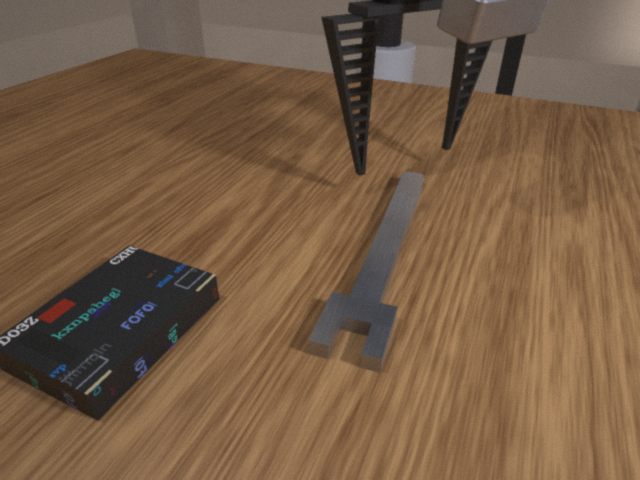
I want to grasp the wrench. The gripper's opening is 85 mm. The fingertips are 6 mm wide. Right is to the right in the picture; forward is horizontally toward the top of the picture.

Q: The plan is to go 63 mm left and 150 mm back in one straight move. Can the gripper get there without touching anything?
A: Yes
